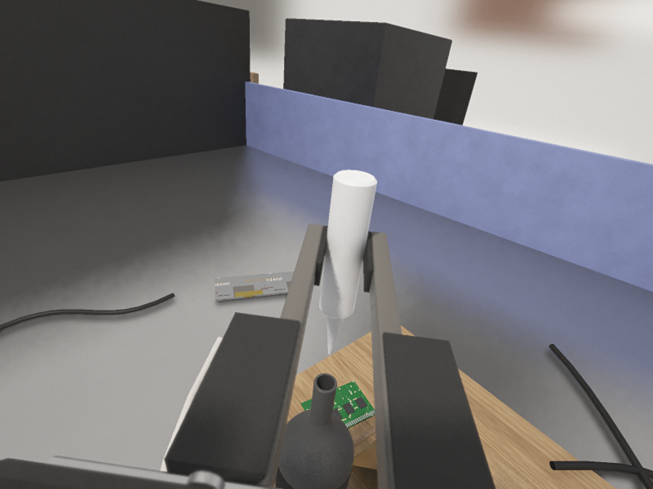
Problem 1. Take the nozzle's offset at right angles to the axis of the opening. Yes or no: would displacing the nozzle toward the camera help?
No

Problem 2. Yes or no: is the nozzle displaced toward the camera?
Yes

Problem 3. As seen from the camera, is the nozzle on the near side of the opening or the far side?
near
